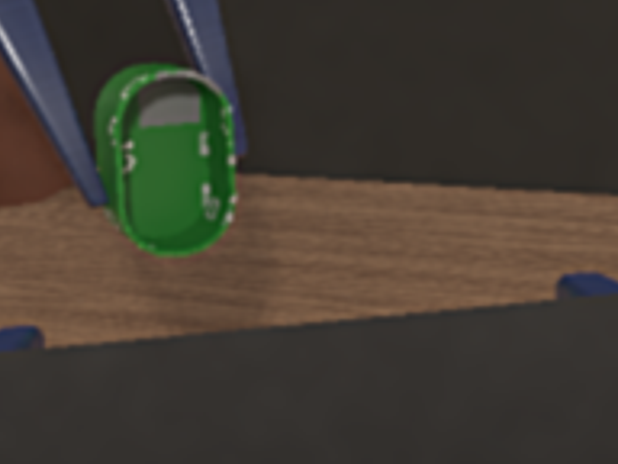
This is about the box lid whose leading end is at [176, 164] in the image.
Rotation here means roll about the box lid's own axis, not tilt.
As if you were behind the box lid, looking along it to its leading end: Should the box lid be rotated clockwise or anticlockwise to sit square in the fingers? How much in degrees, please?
14° clockwise
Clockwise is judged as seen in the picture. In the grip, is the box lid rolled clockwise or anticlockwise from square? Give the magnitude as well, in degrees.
14° clockwise
